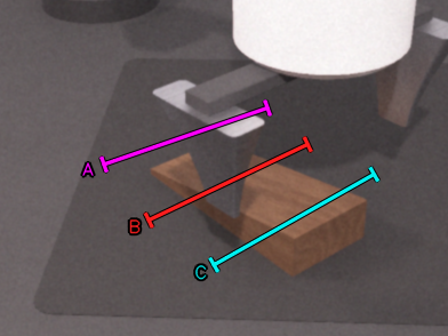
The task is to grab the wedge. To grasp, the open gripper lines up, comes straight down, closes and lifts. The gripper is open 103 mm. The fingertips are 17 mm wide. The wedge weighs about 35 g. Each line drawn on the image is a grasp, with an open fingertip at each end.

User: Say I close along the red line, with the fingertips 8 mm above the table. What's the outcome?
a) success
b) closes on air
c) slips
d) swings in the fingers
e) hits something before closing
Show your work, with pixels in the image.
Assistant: Open fingertips: [148, 220] and [307, 144]
Way in: clear.
The fingers overlap it by 3 mm from their tips.
Width at the pads: 44 mm
Once gripped, the pads press on it head-on.
Weight: about 35 g
Center of mass: [269, 203], 26 mm horizontally from the middle of where it's gripped
The pads can hold that.
Answer: a
